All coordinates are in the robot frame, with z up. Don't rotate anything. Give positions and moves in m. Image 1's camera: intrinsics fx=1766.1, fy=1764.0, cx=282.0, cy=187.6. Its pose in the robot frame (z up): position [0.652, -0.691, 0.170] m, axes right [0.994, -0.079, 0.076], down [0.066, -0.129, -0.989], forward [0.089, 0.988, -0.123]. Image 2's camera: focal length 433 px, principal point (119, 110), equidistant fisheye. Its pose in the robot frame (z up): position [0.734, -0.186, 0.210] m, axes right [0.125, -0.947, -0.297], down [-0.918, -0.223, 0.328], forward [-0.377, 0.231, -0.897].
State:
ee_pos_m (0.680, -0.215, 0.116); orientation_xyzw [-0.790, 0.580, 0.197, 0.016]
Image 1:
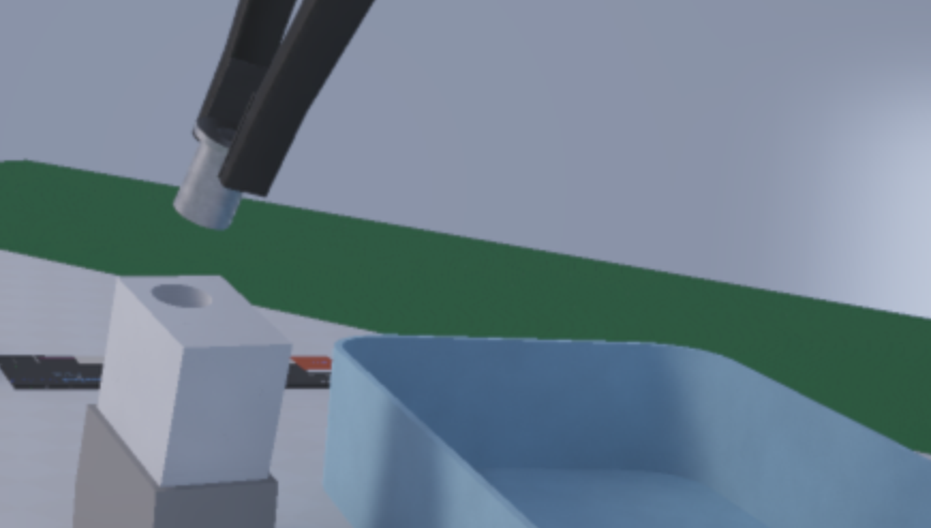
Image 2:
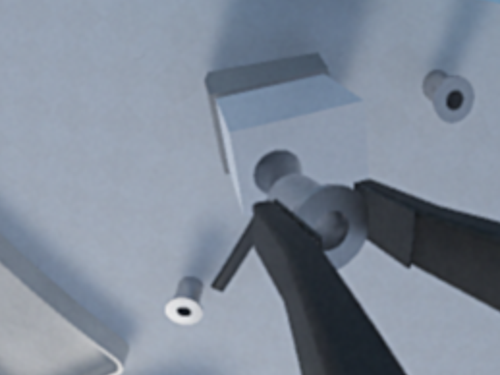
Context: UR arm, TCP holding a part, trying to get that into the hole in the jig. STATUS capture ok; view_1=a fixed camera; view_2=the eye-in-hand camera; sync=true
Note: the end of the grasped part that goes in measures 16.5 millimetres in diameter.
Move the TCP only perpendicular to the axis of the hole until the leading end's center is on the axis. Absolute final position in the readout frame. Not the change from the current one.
(0.678, -0.217, 0.116)
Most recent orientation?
[-0.790, 0.580, 0.197, 0.016]
